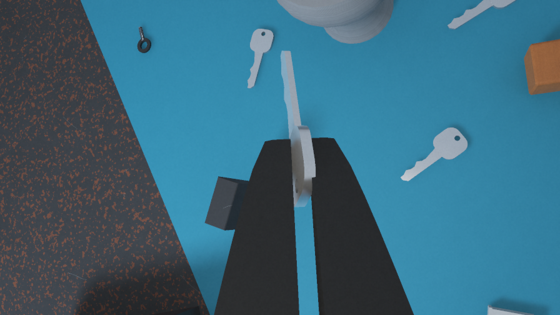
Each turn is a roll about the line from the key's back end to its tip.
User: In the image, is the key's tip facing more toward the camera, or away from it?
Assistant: Away
